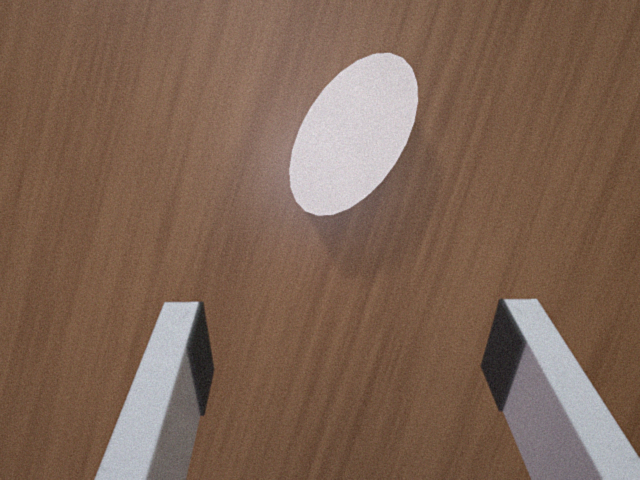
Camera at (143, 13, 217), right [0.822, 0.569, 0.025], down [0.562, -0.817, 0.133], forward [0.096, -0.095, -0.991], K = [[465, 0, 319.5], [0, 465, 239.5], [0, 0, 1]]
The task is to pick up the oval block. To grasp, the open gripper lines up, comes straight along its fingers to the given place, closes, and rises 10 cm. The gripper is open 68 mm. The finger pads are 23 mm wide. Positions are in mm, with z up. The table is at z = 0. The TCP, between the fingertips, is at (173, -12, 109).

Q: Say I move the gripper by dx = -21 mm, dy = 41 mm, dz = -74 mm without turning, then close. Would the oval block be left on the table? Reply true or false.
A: true

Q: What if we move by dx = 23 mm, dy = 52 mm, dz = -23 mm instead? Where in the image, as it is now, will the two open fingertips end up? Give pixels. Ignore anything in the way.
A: (393, 207) and (627, 206)

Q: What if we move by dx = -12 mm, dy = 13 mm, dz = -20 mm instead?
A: (214, 254) and (456, 252)
